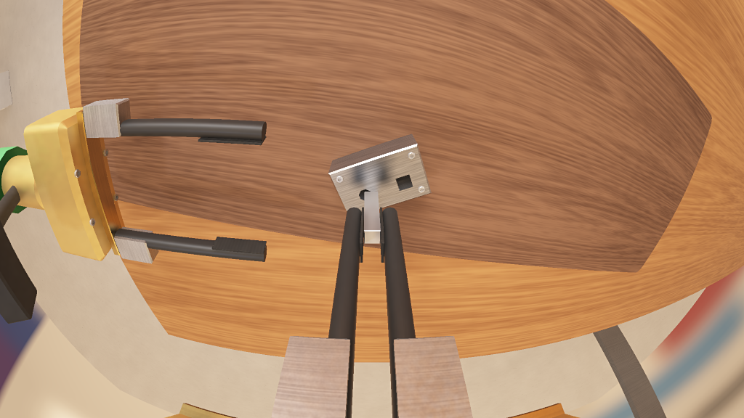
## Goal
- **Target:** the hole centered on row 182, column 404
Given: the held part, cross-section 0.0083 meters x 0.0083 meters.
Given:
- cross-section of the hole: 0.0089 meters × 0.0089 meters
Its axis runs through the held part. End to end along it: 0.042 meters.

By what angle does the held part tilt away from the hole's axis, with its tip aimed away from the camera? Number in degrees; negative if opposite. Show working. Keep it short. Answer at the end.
If it were straight, the held part would be seen about 29° from end-on
It's seen about 29° from end-on
Its back end leans 29 - 29 = 0°
So: 0
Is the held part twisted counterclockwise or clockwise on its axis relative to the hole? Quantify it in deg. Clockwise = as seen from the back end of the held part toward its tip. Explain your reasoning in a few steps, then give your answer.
Across its tip, its midline runs from (364, 197) to (377, 197)
Matched to the hole, that would run from (365, 199) to (377, 195)
So it's rolled about 19° clockwise
So: clockwise, 19°
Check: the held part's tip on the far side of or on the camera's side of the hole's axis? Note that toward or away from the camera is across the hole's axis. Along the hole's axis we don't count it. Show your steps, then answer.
Tip at (371, 197), hole at (404, 182)
Gap along the axis ≈ 0.2 mm
Pushed straight in, it lands at (371, 197)
Its miss has a component of 9.7 px away from the camera
Scale that way ≈ 1.43 px/mm
Offset = 9.7 / 1.43 = 6.8 mm
So: far side
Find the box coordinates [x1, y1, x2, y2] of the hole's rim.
[395, 174, 413, 191]
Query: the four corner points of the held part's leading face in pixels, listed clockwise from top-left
(364, 191), (377, 191), (377, 202), (364, 203)
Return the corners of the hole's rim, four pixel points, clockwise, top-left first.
(395, 178), (409, 174), (413, 186), (399, 191)
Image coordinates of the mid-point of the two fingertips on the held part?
(372, 216)
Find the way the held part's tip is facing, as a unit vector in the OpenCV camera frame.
[-0.01, -0.51, 0.86]
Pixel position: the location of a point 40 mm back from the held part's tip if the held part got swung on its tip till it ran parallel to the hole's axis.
(372, 235)
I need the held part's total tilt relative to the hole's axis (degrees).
0°
